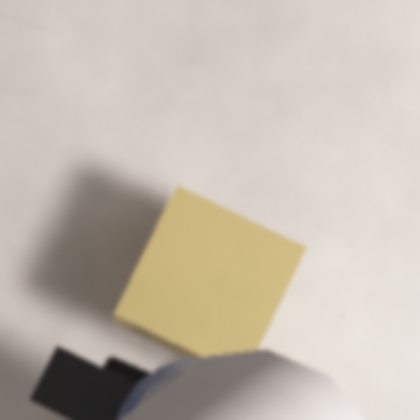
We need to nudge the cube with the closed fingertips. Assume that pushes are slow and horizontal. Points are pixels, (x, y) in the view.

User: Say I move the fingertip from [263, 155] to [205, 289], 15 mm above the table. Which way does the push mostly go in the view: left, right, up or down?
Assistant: down

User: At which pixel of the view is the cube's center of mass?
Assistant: [206, 286]

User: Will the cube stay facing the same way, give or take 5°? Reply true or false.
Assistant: true
